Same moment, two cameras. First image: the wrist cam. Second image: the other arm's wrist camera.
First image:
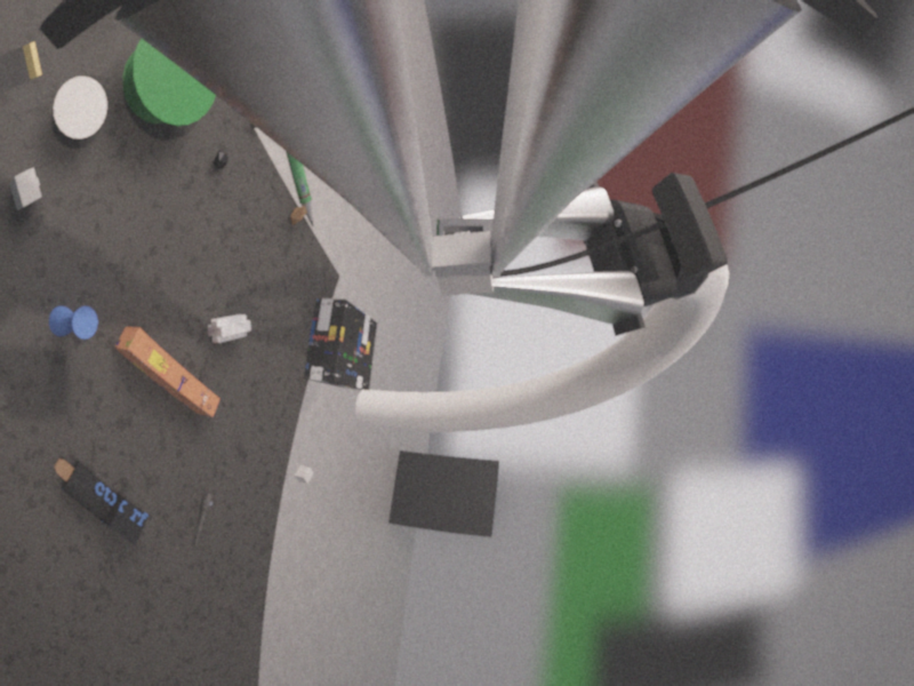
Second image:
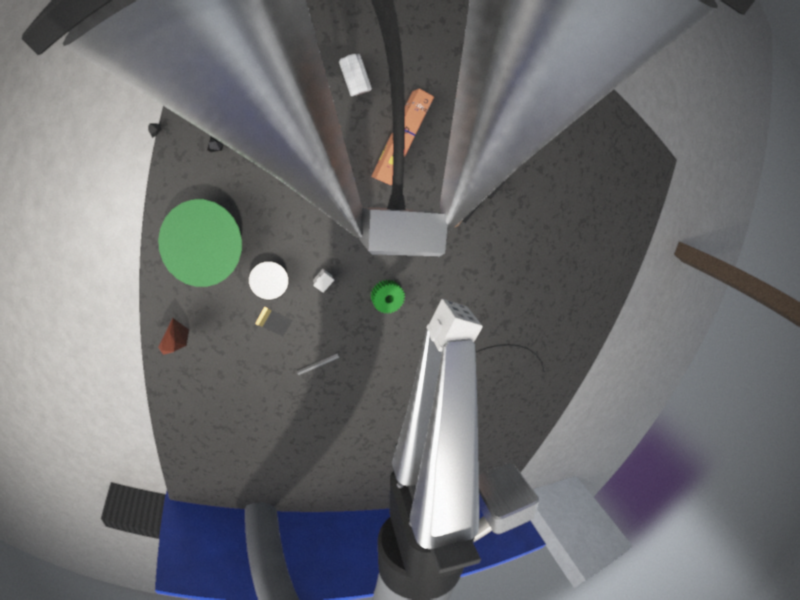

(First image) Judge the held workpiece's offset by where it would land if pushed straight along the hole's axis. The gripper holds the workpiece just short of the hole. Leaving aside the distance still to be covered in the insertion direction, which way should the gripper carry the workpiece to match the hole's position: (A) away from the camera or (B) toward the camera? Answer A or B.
A
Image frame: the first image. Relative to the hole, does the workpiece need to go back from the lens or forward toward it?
Back from the lens, 33.1 mm.
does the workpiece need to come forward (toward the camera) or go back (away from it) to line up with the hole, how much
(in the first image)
back, 33.1 mm
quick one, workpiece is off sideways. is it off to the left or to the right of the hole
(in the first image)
to the right
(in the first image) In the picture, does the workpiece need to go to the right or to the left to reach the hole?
It needs to go to the left.
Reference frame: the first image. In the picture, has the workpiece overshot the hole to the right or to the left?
It has overshot to the right.
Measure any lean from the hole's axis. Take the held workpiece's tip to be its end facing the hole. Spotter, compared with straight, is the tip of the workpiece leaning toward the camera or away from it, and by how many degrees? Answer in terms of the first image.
Toward the camera, 17°
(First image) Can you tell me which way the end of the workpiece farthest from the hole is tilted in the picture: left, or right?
Left
